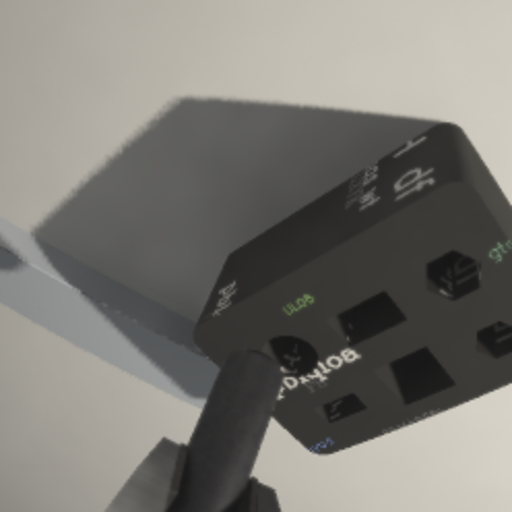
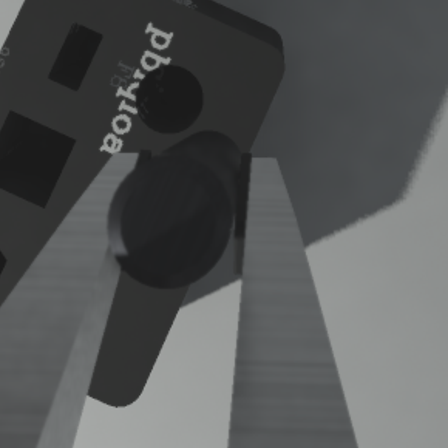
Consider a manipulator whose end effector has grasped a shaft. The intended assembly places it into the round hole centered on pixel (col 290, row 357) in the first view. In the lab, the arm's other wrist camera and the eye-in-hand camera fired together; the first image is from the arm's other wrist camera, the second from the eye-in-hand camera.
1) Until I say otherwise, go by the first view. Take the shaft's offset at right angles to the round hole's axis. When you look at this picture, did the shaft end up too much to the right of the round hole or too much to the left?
left
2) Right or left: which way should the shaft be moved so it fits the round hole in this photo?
right
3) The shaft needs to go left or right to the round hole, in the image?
Right
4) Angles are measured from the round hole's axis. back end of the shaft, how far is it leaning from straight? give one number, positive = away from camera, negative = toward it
+11°
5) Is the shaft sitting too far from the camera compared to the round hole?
No
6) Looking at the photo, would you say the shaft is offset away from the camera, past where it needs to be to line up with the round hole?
No
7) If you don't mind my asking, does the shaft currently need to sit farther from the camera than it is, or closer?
farther
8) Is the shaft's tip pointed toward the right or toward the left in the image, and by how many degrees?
Toward the right, 4°
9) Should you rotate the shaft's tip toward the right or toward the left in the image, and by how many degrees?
Toward the left, 4°
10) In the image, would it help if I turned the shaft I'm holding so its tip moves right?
No
